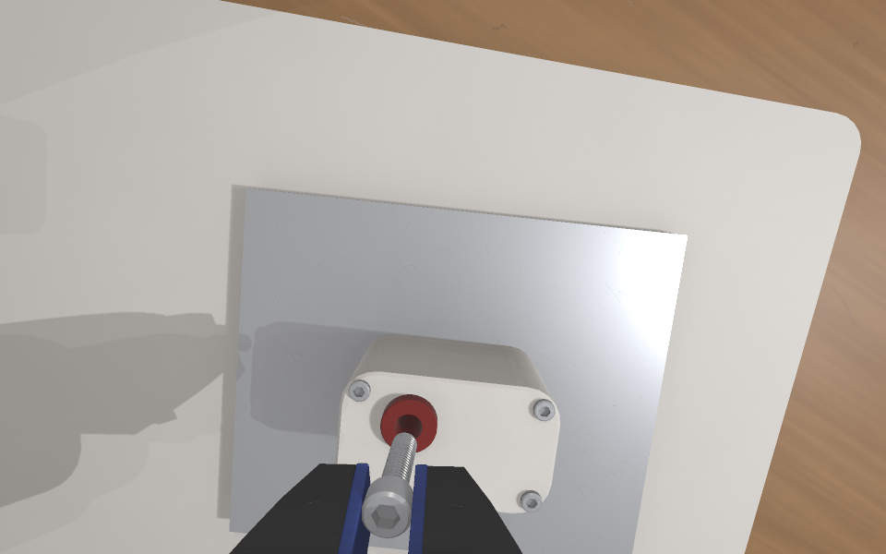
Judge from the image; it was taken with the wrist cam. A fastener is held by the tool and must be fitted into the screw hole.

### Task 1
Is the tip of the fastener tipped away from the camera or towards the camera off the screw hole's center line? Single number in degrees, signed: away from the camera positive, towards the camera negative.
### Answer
-1.3

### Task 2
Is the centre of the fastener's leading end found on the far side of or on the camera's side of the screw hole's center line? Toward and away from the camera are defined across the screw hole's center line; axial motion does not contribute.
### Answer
Camera's side

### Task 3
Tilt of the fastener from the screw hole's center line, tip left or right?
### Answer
Right

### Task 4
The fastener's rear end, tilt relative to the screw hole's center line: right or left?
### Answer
Left

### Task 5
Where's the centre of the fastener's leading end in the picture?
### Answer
(404, 443)

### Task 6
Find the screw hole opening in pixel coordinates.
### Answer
(408, 427)

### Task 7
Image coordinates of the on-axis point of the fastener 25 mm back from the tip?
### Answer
(387, 510)

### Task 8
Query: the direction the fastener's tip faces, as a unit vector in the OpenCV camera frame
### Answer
[0.05, -0.15, 0.99]

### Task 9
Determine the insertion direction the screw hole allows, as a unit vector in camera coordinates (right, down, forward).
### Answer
[0.01, -0.14, 0.99]

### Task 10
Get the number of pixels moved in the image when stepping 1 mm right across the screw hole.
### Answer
3.7

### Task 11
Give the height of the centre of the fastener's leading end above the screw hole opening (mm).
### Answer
18.4 mm

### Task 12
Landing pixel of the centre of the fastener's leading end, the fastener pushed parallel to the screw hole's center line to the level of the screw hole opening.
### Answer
(410, 411)

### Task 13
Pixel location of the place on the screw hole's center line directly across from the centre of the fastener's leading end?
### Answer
(402, 462)
